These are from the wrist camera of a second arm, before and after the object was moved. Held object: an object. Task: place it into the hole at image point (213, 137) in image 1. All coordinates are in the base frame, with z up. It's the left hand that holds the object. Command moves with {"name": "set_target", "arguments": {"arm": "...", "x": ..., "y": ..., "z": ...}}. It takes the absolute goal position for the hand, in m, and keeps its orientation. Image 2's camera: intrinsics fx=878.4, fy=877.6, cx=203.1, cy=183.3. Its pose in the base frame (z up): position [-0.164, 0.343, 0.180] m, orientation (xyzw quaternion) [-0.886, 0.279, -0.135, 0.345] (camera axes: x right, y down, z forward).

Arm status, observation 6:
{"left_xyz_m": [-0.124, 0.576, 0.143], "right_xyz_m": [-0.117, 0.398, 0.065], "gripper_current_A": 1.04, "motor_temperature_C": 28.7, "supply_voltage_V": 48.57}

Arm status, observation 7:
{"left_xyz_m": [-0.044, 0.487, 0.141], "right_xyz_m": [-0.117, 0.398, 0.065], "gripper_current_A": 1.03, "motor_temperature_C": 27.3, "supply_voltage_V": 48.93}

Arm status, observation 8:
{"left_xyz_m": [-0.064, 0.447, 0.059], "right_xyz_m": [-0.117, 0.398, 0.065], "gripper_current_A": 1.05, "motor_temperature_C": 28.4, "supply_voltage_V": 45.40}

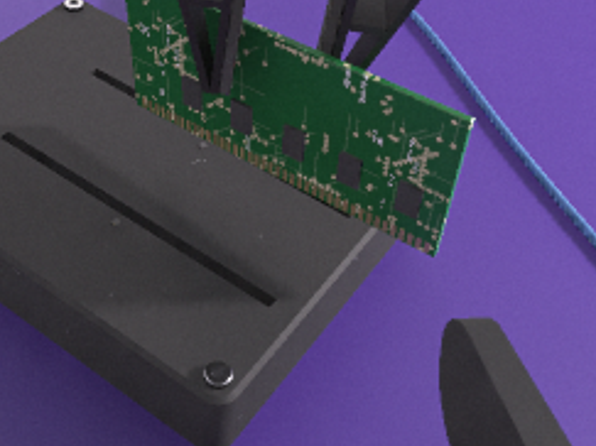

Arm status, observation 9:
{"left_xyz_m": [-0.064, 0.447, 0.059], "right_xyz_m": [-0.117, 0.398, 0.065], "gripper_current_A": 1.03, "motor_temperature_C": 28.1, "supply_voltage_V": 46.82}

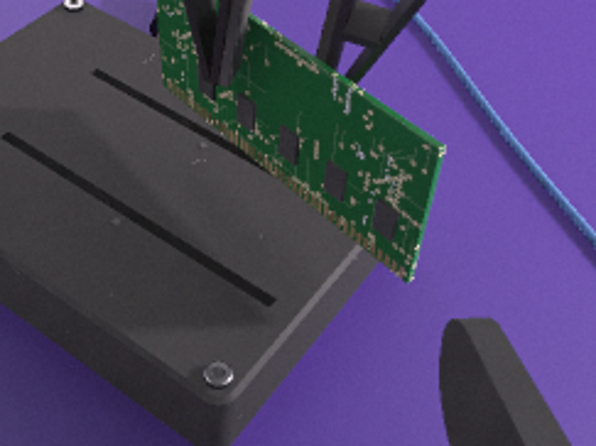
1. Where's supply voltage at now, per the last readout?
46.82 V
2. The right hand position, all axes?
[-0.117, 0.398, 0.065]
